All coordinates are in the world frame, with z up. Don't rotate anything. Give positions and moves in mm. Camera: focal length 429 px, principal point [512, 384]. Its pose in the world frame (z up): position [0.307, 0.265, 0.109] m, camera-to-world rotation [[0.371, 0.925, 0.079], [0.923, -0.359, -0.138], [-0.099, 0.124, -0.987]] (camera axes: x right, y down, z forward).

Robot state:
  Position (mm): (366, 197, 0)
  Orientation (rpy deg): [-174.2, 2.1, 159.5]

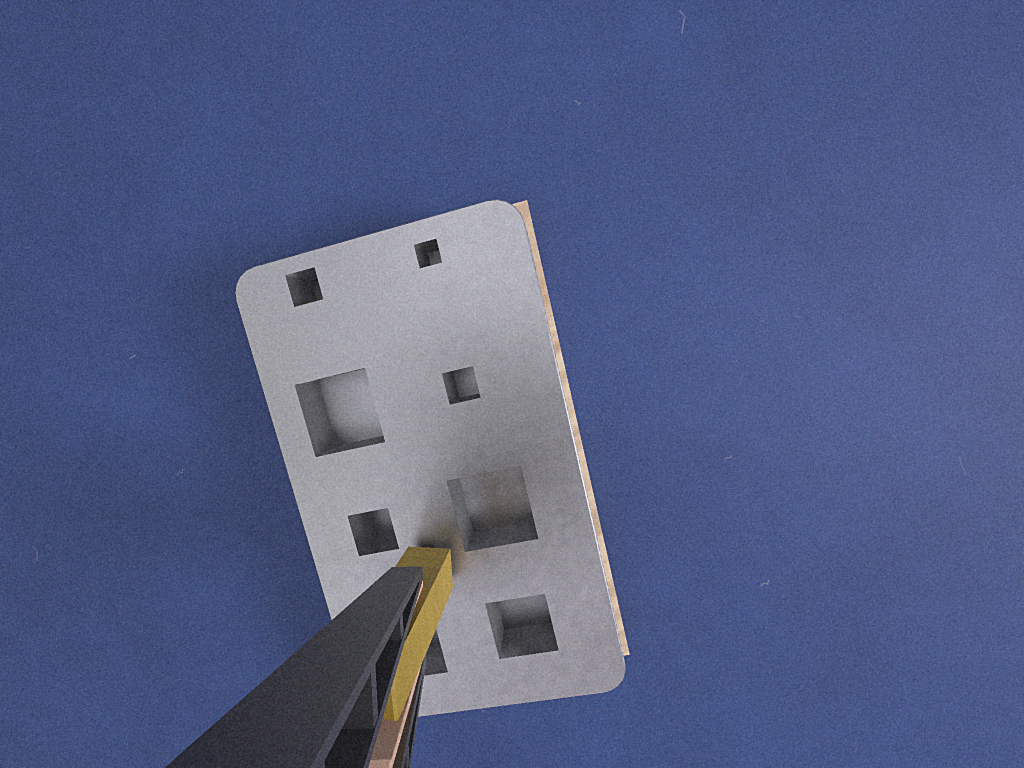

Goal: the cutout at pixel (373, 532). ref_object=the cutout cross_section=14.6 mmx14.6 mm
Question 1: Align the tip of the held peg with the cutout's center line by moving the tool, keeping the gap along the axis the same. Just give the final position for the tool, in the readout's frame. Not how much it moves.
(349, 182, 0)
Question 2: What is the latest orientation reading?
[-174.2, 2.1, 159.5]
